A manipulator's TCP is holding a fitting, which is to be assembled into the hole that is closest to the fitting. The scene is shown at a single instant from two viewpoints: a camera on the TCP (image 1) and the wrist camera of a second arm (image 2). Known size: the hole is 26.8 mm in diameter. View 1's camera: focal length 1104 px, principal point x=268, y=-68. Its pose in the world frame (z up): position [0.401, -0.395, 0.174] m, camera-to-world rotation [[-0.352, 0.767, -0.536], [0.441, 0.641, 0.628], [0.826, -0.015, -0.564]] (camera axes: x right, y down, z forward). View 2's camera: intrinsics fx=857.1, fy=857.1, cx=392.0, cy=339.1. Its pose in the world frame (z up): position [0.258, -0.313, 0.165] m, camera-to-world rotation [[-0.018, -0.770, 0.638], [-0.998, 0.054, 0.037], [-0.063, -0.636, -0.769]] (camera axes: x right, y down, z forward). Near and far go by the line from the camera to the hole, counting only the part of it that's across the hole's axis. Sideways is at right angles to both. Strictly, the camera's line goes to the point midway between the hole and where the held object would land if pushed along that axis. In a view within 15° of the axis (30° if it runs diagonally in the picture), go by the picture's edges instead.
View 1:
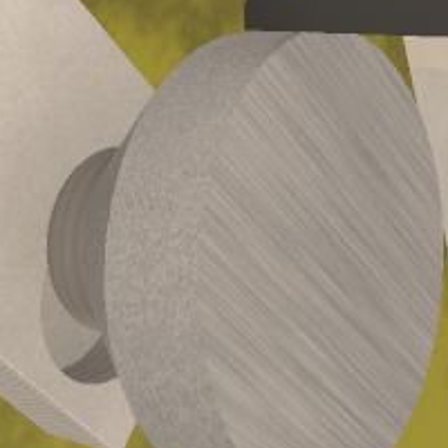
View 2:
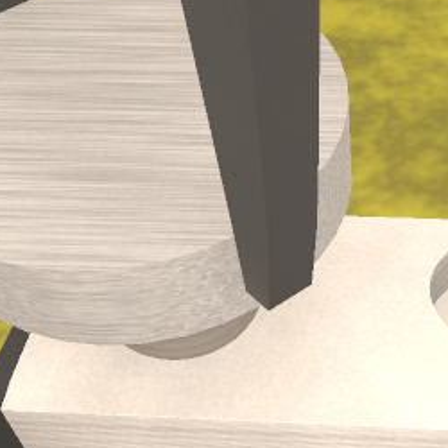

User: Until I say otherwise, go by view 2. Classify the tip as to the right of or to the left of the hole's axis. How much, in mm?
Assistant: 3.0 mm right
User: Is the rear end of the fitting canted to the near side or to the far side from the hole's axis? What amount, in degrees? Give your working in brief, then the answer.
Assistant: If it were straight, the fitting would be seen about 44° from end-on
It's seen about 41° from end-on
Its rear end leans 44 - 41 = 3° to the near side, so its tip points to the far side
So: 3° to the near side
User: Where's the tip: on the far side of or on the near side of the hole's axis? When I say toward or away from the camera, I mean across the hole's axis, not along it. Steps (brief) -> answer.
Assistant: View 2: tip at x=184, y=298, hole at x=159, y=276
View 1: tip at x=109, y=236, hole at x=108, y=289
Let g be the gap along the axis, d the offset away from view 2's camera, and s the offset to the right in view 2
s ≈ 3.0 mm
In view 2 it looks -4.6 mm out along the axis: 0.72 g + 0.7 d - 0.01 s = -4.6
In view 1 it looks -7.3 mm across the axis (down is positive): 1.0 d + 0.03 s = -7.3
Solving: g = 0.8 mm, d = -7.4 mm
So: Near side
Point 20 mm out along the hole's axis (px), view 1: x=211, y=309
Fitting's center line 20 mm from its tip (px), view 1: x=214, y=244
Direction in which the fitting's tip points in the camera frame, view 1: [-0.81, 0.10, 0.57]
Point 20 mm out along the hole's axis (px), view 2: x=131, y=187
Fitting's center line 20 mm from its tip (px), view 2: x=159, y=214
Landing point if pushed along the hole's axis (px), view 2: x=185, y=301
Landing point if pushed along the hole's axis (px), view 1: x=104, y=236
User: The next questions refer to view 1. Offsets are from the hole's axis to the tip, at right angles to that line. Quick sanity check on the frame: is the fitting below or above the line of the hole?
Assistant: Above
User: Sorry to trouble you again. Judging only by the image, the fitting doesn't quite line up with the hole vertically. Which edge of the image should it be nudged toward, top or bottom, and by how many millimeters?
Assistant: Bottom, 7.4 mm
